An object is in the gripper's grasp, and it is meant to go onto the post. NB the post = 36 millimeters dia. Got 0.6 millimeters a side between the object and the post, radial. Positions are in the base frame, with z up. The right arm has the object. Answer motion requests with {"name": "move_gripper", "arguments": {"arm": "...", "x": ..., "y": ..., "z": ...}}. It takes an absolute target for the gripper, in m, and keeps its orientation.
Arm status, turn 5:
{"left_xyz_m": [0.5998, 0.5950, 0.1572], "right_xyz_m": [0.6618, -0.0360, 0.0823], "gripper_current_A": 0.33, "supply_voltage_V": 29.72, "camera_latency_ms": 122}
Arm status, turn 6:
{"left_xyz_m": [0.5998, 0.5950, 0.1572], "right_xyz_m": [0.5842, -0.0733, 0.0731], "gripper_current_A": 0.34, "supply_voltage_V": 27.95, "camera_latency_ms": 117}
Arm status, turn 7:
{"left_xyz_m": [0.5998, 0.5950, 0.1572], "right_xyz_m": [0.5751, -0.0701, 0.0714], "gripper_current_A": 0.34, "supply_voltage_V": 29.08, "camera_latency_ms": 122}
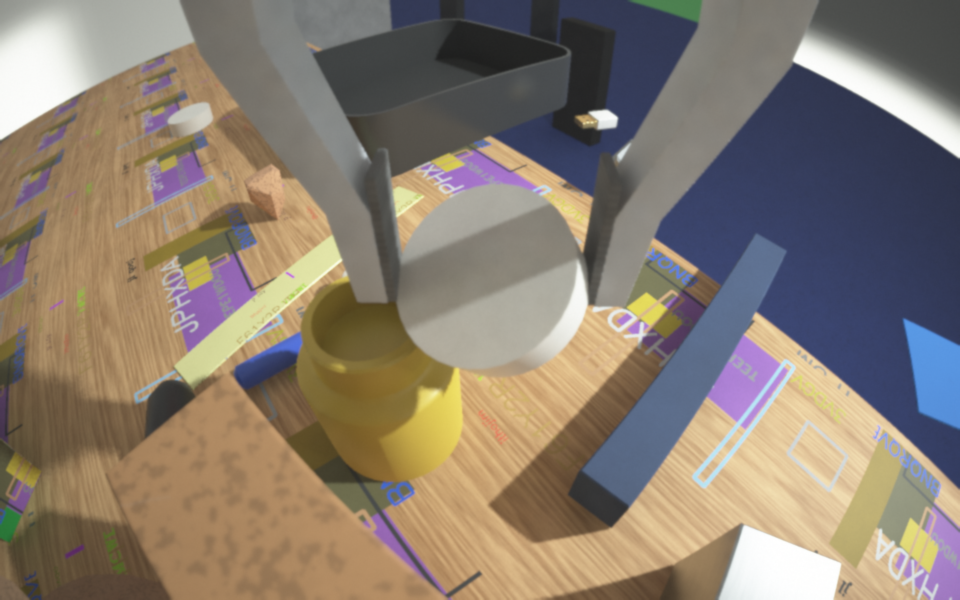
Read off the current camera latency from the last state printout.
122 ms
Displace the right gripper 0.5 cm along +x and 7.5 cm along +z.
{"name": "move_gripper", "arguments": {"arm": "right", "x": 0.5801, "y": -0.0701, "z": 0.1464}}
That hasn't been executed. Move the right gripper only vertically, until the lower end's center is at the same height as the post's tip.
{"name": "move_gripper", "arguments": {"arm": "right", "x": 0.5751, "y": -0.0701, "z": 0.0599}}
